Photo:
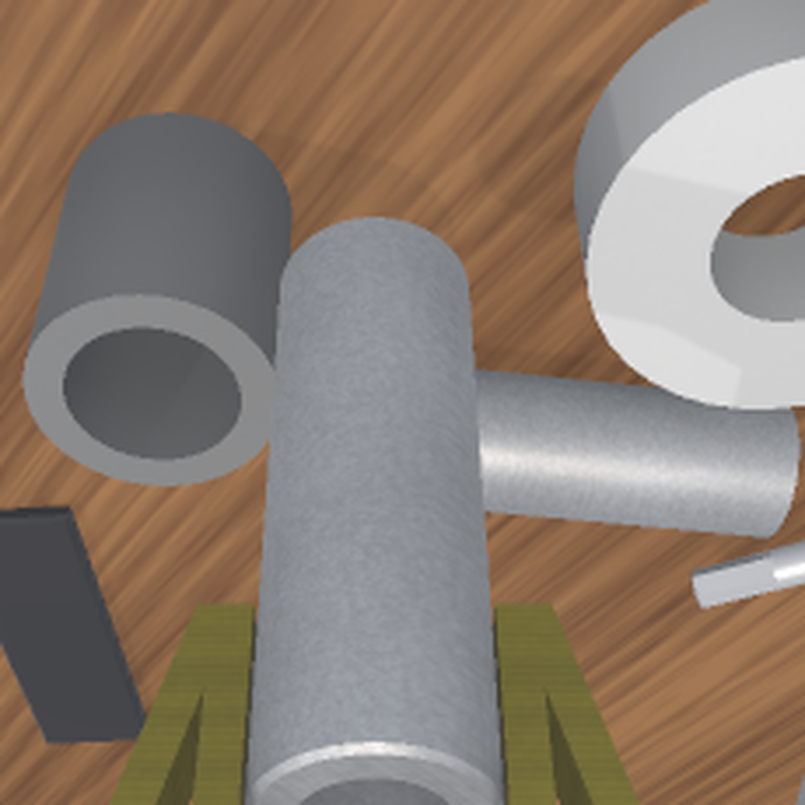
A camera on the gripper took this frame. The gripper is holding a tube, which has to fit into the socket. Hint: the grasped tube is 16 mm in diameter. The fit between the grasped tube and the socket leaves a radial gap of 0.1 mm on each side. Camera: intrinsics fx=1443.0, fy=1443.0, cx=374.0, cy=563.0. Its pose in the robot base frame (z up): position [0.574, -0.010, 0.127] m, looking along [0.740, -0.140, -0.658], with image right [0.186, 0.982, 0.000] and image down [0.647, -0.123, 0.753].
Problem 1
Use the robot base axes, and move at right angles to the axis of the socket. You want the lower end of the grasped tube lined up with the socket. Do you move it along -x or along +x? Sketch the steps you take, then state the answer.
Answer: Move right ≈ -18.6 mm, along [0.30, 0.95, 0.00]
Move to the far side ≈ 14.7 mm, along [0.95, -0.30, 0.00]
x: -18.6 × 0.3 + 14.7 × 0.95 = 8.4 mm
Answer: +x
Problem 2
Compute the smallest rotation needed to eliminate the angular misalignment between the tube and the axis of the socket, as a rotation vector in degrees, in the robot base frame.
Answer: [0, 0, 0]
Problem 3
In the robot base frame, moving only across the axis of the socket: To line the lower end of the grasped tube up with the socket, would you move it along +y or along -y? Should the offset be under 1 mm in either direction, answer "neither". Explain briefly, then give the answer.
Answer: Move right ≈ -18.6 mm, along [0.30, 0.95, 0.00]
Move to the far side ≈ 14.7 mm, along [0.95, -0.30, 0.00]
y: -18.6 × 0.95 + 14.7 × -0.3 = -22.1 mm
Answer: -y
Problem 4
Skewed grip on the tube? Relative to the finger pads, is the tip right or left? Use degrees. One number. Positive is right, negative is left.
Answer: 0
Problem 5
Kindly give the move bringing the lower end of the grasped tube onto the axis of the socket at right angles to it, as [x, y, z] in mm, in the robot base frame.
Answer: [8.4, -22.2, 0.0]
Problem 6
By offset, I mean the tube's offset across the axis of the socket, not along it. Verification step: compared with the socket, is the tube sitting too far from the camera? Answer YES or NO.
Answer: NO
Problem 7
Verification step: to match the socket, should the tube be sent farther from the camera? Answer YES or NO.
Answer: YES
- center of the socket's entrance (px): (152, 396)
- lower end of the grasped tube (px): (374, 296)
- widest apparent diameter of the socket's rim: 180 px
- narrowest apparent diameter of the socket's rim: 130 px
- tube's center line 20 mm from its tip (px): (374, 464)
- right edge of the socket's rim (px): (241, 404)
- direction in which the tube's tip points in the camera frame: [0.00, -0.75, 0.66]
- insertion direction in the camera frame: [0.00, -0.75, 0.66]
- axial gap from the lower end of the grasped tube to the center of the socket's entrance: 1.1 mm
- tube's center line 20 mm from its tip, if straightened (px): (374, 464)
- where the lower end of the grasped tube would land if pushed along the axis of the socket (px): (374, 288)
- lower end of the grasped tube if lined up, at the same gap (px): (151, 405)
